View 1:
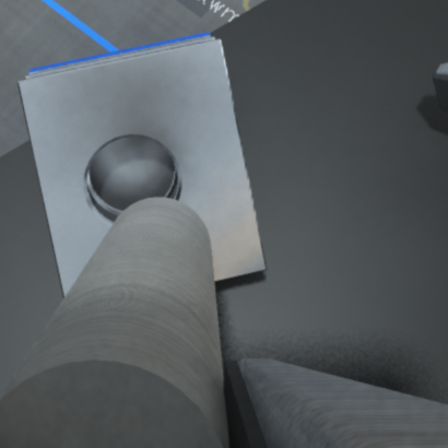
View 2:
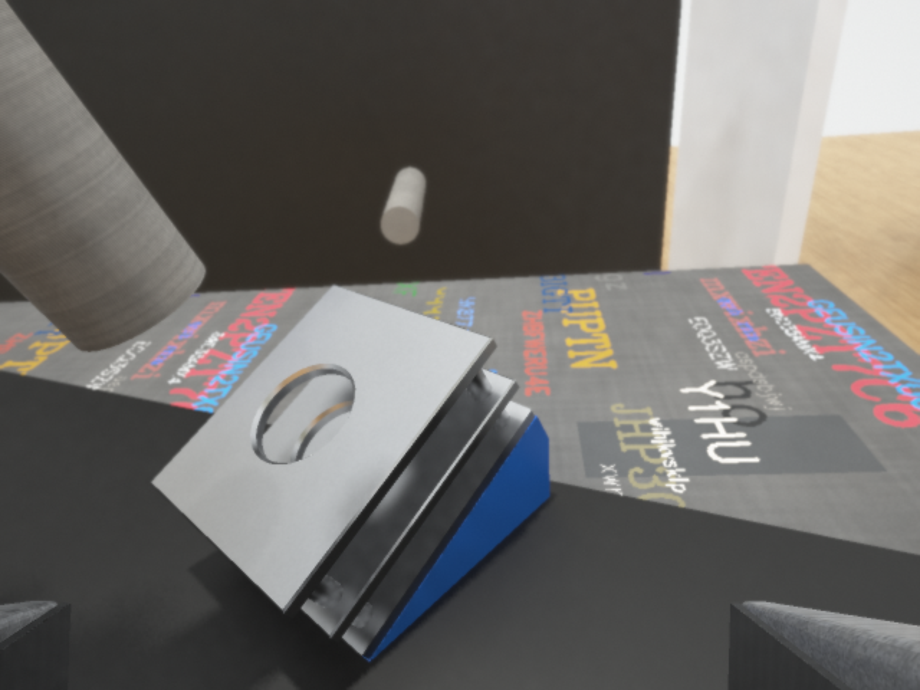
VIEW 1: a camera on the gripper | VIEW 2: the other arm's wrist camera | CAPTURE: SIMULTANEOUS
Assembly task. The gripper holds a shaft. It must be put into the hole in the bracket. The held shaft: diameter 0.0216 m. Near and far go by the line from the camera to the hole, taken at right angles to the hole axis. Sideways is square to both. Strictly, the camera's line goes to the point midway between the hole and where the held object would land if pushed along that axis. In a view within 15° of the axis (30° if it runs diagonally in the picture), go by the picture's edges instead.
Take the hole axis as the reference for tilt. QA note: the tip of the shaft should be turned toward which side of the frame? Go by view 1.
Left

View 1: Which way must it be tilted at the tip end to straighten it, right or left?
left

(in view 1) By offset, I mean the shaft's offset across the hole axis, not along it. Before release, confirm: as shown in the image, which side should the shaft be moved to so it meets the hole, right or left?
Left

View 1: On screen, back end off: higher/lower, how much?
Higher, 6°

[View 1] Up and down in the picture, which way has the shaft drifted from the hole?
Down
